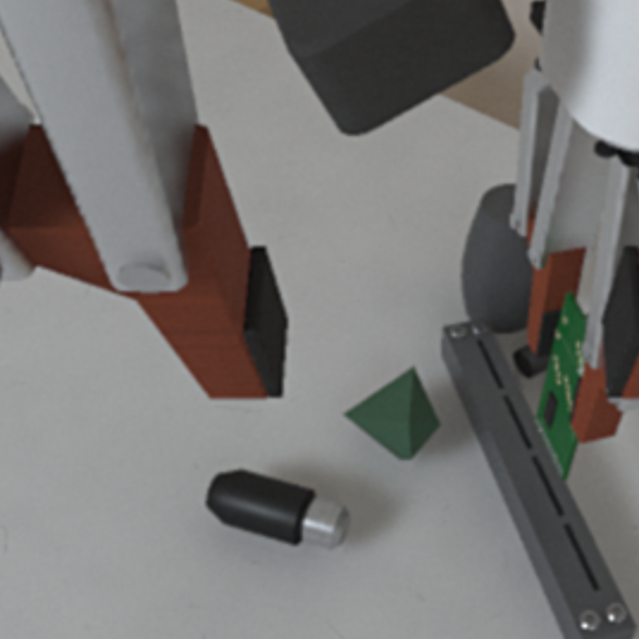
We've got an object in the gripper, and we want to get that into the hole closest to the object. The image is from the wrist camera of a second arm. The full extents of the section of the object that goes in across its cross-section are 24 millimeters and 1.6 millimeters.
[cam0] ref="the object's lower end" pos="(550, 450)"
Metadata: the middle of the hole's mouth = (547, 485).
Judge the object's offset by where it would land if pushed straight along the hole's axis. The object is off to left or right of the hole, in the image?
Left
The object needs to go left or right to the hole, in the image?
Right
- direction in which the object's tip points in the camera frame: [-0.09, 0.68, 0.73]
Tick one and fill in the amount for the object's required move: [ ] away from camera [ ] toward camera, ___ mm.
Toward camera, 2.4 mm
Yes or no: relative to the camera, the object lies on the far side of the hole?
Yes
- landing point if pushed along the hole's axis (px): (544, 478)
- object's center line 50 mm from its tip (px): (579, 345)
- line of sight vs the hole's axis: 36 degrees
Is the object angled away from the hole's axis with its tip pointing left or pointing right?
left
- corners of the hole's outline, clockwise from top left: (530, 457), (536, 455), (565, 514), (558, 516)
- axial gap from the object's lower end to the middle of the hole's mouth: 15.4 mm
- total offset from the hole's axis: 2.8 mm
